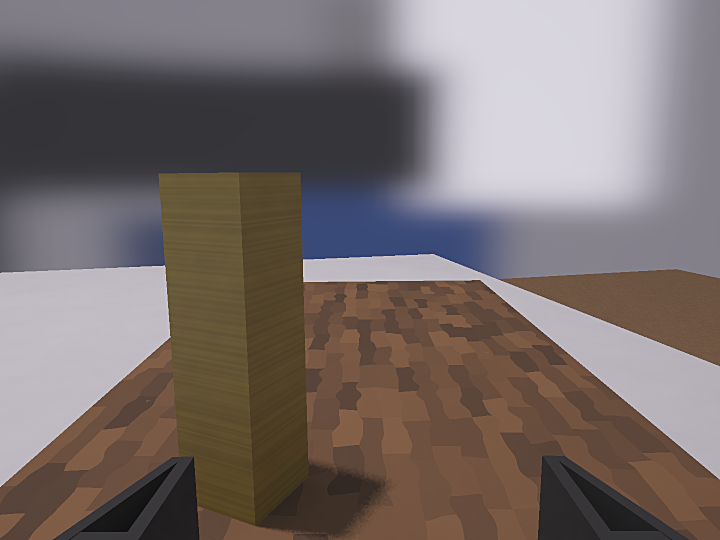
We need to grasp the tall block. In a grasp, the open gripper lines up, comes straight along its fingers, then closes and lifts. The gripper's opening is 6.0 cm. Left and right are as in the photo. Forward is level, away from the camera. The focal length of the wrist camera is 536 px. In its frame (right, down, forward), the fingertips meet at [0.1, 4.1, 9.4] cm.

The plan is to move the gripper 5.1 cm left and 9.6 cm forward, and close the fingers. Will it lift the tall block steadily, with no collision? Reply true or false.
true
